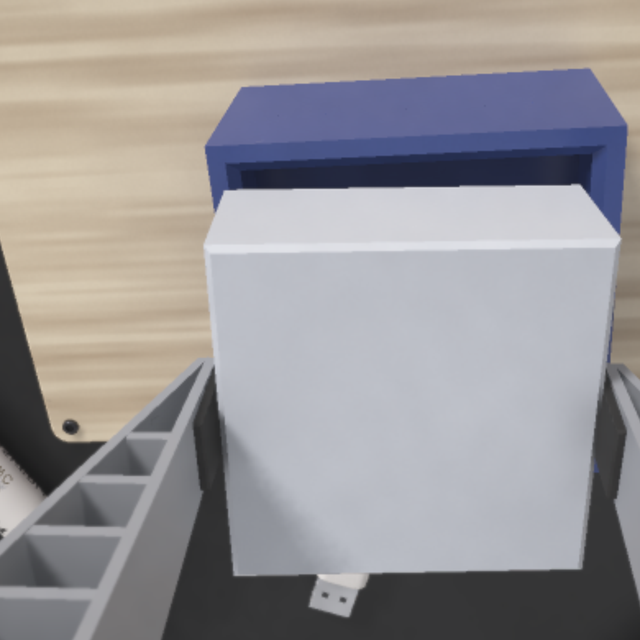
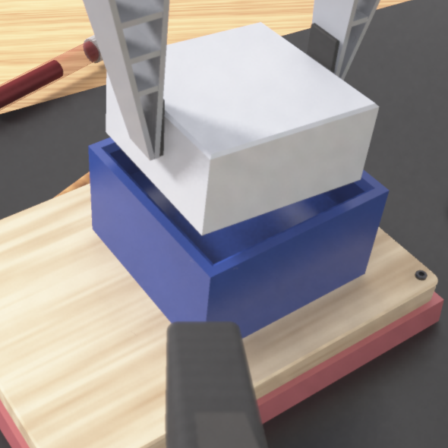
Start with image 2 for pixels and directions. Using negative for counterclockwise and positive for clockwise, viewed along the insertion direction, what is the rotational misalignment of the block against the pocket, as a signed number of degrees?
+3°
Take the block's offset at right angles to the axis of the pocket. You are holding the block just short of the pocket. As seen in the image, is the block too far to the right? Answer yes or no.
No
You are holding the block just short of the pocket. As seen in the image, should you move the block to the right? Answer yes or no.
Yes
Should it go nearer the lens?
No
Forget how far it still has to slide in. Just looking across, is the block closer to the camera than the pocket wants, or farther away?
closer
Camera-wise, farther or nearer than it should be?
Nearer
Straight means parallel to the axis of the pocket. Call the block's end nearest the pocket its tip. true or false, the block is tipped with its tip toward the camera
true
